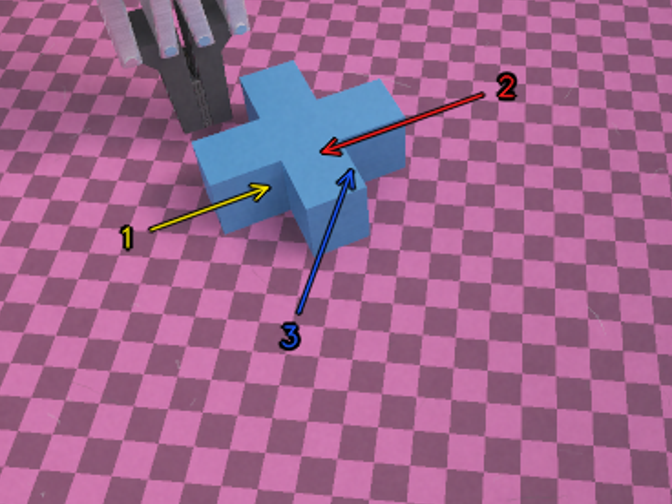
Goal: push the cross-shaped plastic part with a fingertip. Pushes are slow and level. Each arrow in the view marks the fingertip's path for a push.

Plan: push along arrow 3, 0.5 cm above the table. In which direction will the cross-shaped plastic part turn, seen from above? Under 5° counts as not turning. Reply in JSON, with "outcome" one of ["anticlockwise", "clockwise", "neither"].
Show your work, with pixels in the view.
The push goes from (298, 312) to (350, 171).
In the view, it goes mostly up.
The center of mass is at (303, 155). Projected to the push's height, it's at (306, 171).
The push's line passes right of the center of mass.
Pushing up, right of the center of mass, turns it counterclockwise.
Answer: {"outcome": "anticlockwise"}
